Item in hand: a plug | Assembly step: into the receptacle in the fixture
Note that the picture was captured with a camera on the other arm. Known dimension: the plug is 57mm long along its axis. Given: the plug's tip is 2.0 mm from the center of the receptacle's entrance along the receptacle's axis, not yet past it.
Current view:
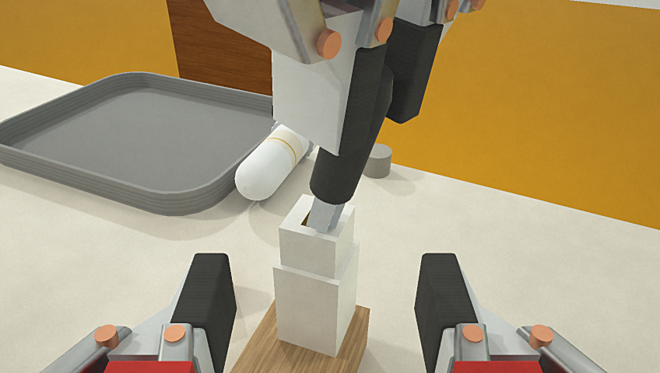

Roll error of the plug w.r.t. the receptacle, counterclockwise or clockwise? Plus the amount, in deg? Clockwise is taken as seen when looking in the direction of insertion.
2.5 degrees counterclockwise
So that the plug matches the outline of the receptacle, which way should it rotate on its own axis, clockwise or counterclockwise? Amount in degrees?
2.5 degrees clockwise
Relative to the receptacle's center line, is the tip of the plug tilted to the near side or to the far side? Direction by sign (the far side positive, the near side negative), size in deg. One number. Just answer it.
15.8
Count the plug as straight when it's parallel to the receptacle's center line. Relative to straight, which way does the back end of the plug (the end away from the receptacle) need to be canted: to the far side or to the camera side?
Far side
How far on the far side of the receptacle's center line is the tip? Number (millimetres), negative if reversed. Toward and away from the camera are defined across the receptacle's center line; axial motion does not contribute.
-2.7
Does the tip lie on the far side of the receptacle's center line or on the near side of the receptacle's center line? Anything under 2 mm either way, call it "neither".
near side
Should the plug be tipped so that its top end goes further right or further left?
left
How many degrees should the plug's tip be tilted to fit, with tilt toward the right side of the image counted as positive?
11.1°
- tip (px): (321, 216)
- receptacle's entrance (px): (318, 216)
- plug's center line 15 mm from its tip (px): (331, 187)
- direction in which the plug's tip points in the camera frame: [-0.21, 0.63, 0.75]
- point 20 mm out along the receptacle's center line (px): (318, 164)
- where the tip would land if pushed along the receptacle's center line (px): (321, 221)
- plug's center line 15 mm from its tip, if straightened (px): (322, 177)
